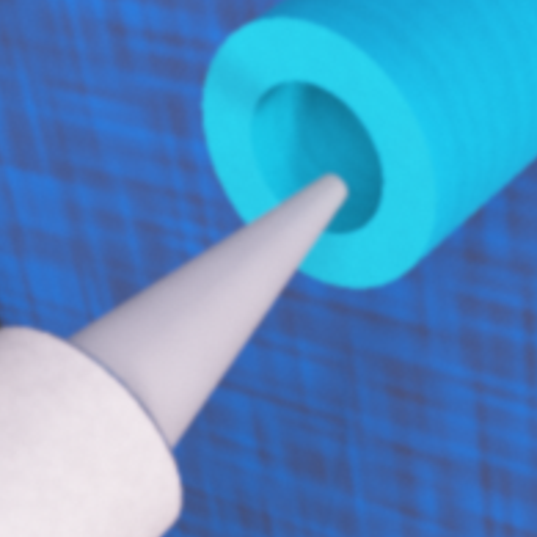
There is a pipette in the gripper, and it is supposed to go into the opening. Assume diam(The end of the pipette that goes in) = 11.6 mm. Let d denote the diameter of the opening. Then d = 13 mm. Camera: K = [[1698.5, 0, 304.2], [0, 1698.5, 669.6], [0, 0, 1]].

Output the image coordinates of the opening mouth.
[315, 159]
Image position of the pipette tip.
[334, 187]
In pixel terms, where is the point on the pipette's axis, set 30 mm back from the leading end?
[89, 423]
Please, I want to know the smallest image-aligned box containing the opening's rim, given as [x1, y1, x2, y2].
[250, 80, 383, 233]
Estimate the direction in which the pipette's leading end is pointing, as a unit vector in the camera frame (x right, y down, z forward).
[0.58, -0.68, 0.46]
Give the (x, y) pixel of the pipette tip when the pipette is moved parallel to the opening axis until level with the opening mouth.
[353, 171]
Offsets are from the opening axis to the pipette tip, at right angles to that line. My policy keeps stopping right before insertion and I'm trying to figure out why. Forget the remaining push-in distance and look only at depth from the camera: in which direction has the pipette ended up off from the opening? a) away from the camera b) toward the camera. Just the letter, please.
b
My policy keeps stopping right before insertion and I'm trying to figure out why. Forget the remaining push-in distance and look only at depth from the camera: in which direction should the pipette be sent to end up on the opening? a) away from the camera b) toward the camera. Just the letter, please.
a
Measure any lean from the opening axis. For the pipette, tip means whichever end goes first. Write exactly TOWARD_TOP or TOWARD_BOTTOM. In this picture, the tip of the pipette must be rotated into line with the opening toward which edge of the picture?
TOWARD_BOTTOM
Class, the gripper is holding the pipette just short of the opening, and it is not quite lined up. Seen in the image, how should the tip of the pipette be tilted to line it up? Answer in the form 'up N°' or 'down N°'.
down 4°
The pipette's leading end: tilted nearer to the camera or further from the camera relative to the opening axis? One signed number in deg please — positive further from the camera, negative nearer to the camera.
-4
